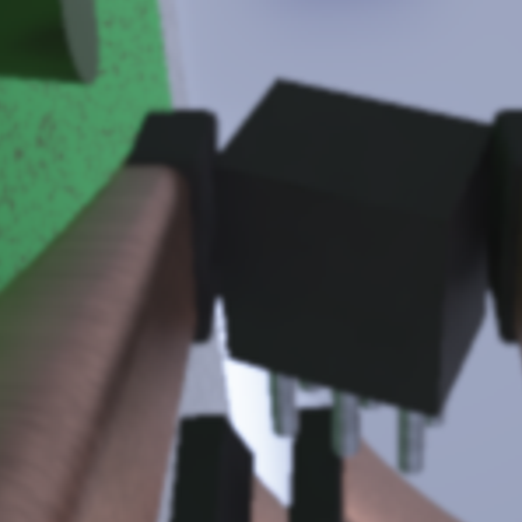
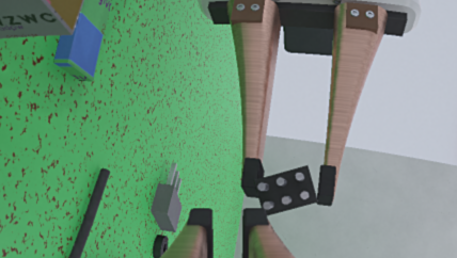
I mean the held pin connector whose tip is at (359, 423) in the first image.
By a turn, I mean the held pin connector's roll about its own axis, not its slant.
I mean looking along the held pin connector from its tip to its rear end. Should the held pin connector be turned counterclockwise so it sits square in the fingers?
No
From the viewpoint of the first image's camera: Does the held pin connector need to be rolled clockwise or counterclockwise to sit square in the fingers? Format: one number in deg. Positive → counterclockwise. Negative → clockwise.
21
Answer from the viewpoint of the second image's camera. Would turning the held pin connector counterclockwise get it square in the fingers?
No
